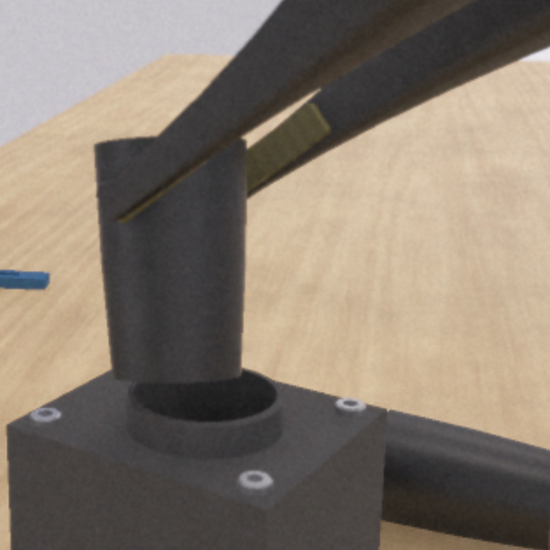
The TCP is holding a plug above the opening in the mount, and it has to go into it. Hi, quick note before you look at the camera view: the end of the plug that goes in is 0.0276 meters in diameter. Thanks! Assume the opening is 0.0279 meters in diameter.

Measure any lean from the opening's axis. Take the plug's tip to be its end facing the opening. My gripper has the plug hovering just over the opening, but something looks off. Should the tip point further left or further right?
Further left.
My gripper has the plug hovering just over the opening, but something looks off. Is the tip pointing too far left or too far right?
Too far right.
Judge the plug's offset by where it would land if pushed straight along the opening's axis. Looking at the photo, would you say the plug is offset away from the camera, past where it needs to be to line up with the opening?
No
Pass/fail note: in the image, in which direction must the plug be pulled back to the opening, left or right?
Right
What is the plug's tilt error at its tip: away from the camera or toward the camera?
The tip is off by 17° toward the camera.
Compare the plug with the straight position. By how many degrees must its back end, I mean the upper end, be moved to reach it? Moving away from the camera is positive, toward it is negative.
-17°
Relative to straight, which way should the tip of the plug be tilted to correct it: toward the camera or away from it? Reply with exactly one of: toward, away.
away
